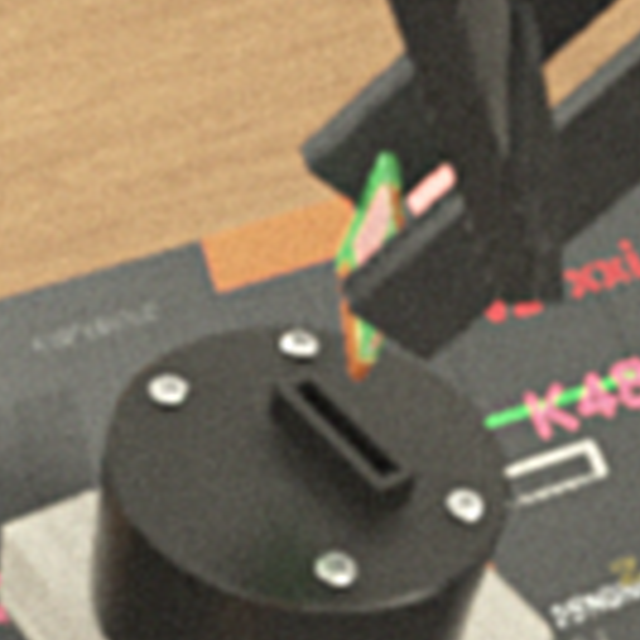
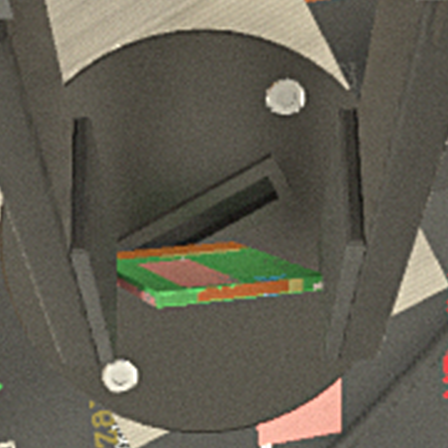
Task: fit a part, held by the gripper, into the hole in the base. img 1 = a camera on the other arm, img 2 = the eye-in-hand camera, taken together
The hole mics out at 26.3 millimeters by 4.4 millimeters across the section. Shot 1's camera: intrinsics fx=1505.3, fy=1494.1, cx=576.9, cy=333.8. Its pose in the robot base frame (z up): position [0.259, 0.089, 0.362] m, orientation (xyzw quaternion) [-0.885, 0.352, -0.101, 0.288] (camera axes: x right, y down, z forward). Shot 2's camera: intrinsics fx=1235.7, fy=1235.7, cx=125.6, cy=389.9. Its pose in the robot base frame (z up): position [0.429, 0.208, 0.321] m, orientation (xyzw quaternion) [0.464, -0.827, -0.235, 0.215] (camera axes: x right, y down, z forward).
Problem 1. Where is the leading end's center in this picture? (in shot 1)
(349, 317)
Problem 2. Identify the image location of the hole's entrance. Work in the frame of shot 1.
(345, 426)
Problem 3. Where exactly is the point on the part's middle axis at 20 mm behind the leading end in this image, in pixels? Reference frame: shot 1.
(378, 258)
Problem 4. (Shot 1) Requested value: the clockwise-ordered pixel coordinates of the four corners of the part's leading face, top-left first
(335, 256), (347, 257), (362, 379), (350, 379)
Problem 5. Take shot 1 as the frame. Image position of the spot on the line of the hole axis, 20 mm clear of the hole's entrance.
(366, 341)
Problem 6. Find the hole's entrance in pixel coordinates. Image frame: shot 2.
(204, 224)
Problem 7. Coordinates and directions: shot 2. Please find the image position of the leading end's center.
(161, 254)
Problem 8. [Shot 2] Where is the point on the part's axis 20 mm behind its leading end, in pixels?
(208, 275)
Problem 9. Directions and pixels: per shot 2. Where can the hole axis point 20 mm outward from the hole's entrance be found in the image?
(204, 242)
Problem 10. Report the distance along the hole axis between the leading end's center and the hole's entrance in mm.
19.7 mm
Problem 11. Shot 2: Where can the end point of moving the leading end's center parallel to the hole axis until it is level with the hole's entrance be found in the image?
(165, 235)
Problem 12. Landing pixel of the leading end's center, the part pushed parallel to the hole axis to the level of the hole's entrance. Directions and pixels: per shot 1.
(328, 401)
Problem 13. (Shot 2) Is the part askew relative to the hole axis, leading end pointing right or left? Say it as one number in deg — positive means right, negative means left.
-22
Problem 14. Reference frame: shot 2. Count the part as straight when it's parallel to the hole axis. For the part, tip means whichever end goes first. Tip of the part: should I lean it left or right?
Right.
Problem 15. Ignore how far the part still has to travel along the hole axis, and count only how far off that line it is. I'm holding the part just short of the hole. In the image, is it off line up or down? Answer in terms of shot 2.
down
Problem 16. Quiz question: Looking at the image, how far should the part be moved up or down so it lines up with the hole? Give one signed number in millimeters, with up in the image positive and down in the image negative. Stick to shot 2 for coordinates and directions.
+2.0 mm
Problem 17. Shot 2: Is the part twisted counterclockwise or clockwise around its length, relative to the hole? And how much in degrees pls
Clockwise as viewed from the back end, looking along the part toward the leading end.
27° clockwise
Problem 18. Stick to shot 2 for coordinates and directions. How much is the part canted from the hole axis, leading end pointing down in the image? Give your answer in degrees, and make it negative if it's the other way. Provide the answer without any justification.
+1
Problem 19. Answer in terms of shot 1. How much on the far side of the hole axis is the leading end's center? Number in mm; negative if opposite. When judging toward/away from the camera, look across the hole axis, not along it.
+5.7
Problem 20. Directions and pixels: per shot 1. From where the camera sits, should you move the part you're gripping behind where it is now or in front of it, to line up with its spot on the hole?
In front
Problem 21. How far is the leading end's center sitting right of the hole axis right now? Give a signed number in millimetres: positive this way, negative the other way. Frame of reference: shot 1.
-3.9
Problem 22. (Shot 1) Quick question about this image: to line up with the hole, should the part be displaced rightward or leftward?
It should be displaced rightward.
